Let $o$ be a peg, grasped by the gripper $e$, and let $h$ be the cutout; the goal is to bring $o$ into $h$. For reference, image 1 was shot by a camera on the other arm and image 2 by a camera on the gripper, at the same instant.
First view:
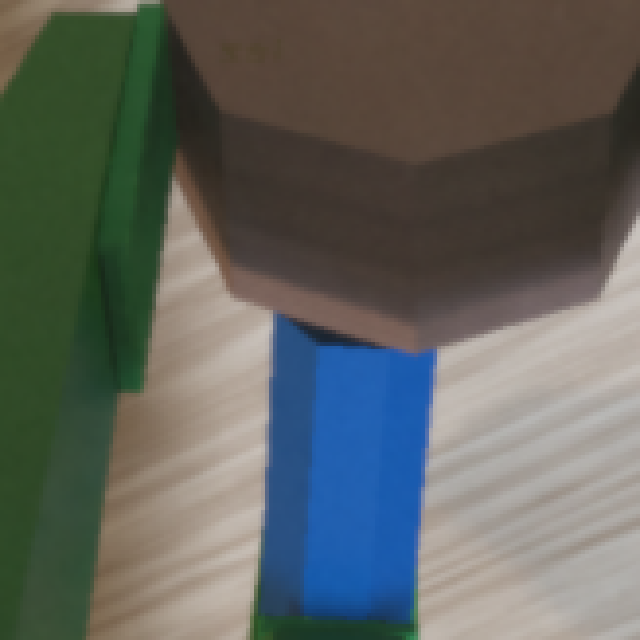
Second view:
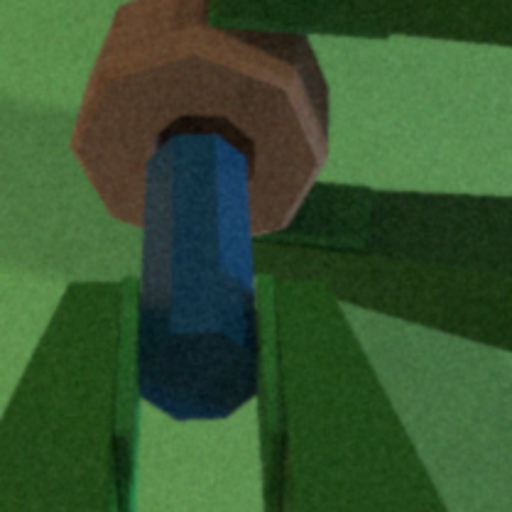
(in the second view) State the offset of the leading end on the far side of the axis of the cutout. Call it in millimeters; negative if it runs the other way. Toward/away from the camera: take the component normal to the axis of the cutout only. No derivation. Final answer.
-4.4

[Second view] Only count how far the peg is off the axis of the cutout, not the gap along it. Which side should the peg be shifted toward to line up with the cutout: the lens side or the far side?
the far side

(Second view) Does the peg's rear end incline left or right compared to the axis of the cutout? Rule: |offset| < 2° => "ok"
Right

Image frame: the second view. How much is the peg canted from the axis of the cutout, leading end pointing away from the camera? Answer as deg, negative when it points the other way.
5

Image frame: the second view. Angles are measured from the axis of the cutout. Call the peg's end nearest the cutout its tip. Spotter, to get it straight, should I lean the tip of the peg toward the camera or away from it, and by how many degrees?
Toward the camera, 5°

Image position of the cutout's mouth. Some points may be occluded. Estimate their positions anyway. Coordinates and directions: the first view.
(414, 199)

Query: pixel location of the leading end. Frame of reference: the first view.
(358, 293)

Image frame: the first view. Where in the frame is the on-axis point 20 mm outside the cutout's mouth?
(413, 379)

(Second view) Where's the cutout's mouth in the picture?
(203, 157)

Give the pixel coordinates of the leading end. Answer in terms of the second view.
(196, 176)

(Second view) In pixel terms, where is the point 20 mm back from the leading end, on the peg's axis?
(197, 268)

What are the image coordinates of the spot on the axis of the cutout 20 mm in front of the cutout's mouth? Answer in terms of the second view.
(189, 249)

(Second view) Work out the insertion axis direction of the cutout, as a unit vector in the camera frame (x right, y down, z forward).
[0.08, -0.67, 0.74]

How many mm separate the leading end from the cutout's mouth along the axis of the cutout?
10.1 mm

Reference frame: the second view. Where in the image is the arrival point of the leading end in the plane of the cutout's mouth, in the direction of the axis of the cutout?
(203, 132)

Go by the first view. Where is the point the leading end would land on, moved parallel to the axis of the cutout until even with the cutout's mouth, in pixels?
(357, 199)

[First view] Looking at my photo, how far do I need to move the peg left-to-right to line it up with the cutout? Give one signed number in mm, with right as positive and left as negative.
+4.5 mm

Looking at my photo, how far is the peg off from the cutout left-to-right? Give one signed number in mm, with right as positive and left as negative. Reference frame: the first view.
-4.5 mm
